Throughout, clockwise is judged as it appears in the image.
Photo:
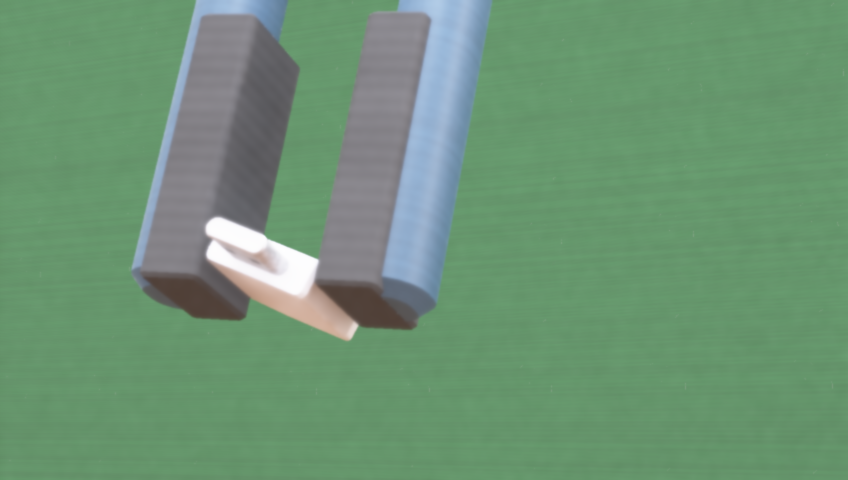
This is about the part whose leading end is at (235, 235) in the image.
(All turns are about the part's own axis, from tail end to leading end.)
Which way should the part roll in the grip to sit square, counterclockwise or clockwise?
counterclockwise
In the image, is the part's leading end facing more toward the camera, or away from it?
toward
